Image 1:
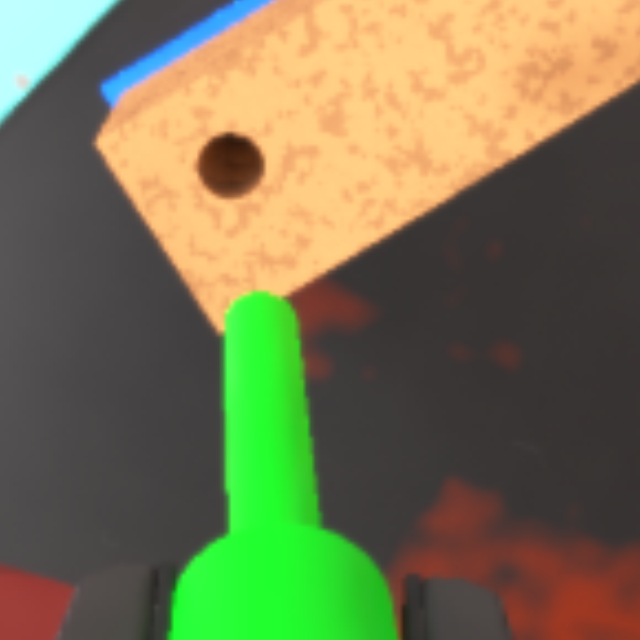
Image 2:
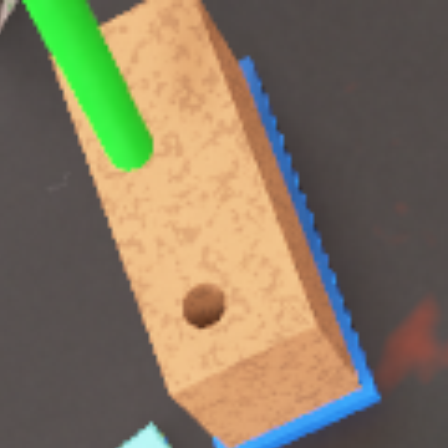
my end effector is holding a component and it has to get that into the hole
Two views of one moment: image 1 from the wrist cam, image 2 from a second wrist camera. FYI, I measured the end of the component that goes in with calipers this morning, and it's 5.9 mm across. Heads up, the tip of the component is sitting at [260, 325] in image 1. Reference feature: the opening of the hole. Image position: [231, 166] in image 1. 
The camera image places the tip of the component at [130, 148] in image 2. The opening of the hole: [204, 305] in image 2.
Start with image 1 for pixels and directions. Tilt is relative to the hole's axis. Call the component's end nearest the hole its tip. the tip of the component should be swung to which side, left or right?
right

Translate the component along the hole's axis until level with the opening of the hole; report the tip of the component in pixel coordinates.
[273, 204]

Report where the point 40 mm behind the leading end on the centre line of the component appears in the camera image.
[277, 565]

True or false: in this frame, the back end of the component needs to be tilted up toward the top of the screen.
True

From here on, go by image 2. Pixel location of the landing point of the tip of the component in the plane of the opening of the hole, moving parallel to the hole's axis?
[235, 279]

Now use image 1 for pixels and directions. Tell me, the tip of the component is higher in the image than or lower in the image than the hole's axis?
lower

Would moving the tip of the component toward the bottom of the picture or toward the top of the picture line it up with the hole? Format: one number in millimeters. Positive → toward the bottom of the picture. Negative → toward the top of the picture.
-3.9

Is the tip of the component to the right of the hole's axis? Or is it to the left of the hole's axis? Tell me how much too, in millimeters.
right, 4.2 mm

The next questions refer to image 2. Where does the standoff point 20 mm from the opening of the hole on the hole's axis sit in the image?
[157, 251]

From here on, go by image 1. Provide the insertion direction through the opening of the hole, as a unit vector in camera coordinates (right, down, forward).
[-0.03, -0.06, 1.00]
